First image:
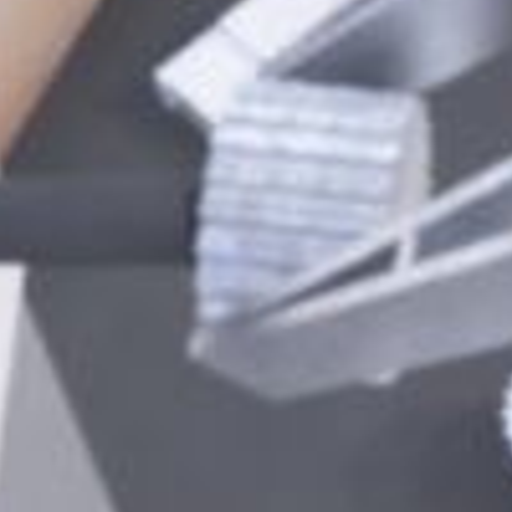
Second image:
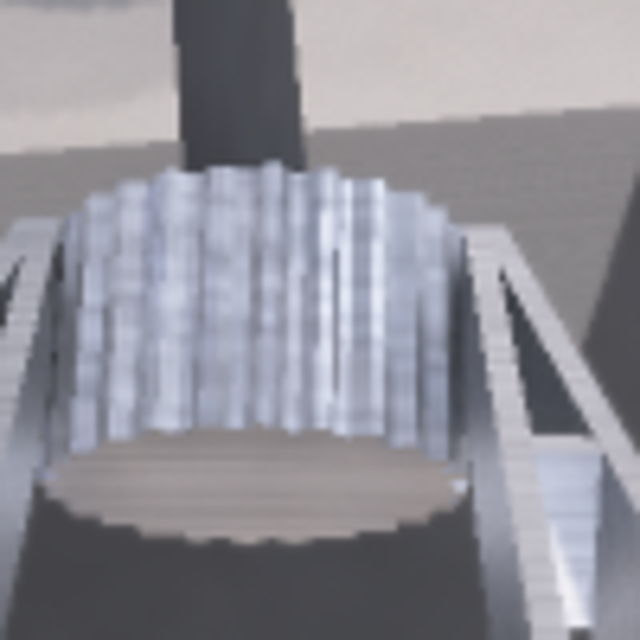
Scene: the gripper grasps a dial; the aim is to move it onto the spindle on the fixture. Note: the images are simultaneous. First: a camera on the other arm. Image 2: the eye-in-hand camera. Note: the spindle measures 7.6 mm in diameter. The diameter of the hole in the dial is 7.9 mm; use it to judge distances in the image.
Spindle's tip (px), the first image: (199, 222)
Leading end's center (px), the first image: (231, 221)
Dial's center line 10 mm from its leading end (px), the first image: (347, 234)
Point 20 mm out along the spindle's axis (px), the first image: (436, 223)
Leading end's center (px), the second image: (264, 241)
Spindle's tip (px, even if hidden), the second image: (247, 197)
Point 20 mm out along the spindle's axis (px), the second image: (273, 525)
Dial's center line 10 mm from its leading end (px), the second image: (258, 403)
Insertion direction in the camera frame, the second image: [-0.12, -0.84, 0.53]
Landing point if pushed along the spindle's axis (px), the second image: (260, 204)
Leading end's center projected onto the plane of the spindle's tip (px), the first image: (203, 221)

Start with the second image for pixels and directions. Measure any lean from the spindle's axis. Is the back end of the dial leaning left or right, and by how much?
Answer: Left, 6°
